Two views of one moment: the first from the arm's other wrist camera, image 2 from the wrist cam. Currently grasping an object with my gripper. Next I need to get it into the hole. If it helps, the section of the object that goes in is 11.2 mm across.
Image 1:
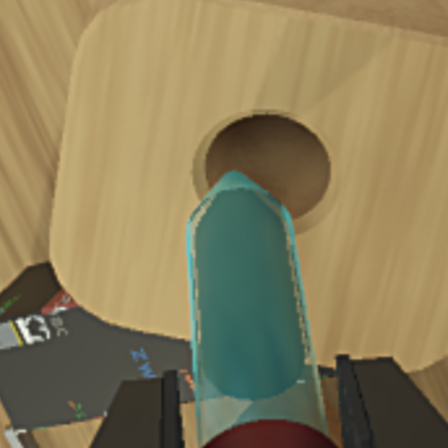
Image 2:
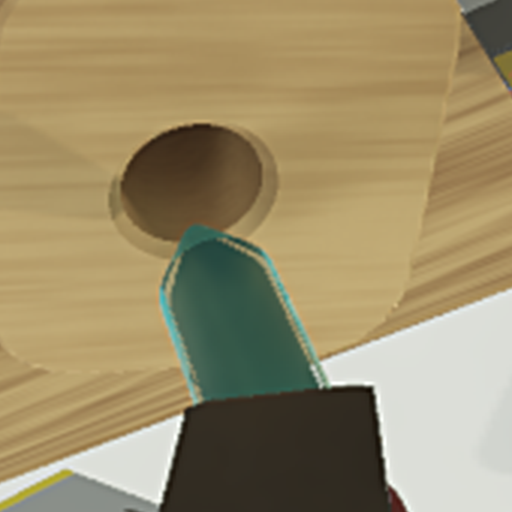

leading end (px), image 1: (233, 181)
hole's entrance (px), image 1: (266, 175)
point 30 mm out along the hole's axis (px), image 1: (250, 340)
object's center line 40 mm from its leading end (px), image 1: (261, 430)
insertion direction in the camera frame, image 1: [0.11, -0.41, 0.90]
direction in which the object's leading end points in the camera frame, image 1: [-0.03, -0.43, 0.90]
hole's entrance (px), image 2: (194, 192)
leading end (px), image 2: (196, 236)
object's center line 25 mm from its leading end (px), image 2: (256, 380)
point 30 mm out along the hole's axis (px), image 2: (263, 399)
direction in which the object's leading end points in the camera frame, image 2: [-0.25, -0.46, 0.85]
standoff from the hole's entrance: 2.5 mm
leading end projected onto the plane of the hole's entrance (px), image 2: (191, 221)
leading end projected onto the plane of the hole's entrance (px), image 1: (235, 170)
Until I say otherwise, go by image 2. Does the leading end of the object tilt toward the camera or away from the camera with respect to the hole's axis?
away
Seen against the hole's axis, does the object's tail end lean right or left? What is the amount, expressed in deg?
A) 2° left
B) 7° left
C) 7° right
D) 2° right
D
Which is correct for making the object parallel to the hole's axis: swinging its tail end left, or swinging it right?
left
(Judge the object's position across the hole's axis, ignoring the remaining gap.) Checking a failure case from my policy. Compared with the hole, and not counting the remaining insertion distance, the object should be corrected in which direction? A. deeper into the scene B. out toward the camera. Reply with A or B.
B
